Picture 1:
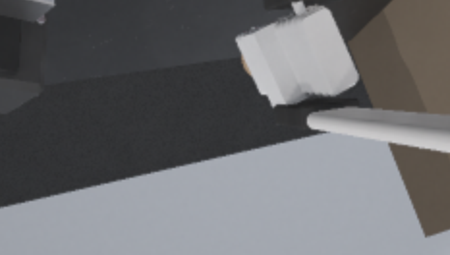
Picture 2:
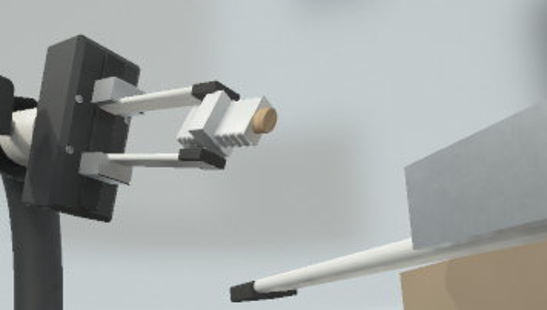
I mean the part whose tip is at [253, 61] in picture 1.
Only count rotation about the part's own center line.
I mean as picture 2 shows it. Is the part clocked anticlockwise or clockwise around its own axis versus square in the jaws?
clockwise

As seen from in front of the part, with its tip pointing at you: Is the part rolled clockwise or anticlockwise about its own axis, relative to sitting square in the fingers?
clockwise

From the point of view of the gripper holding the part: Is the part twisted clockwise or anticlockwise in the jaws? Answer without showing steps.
anticlockwise

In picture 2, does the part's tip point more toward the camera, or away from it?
toward

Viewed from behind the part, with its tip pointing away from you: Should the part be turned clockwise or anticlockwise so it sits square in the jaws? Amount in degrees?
20° clockwise
